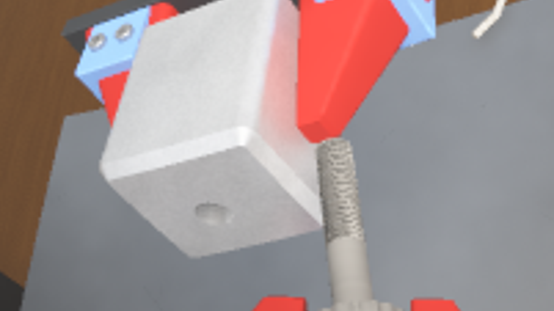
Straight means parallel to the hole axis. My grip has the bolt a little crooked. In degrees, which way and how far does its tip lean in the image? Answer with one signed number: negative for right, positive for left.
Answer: 8.3°

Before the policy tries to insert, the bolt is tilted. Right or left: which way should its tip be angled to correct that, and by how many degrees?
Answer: Right, 8.3 degrees

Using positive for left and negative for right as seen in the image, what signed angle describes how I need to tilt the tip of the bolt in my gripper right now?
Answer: -8.3°

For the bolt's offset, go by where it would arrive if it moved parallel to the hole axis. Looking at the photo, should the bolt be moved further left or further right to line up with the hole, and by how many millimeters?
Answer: Further left, 18.7 mm

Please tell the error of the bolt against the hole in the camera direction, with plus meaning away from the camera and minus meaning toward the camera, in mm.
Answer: -24.7 mm
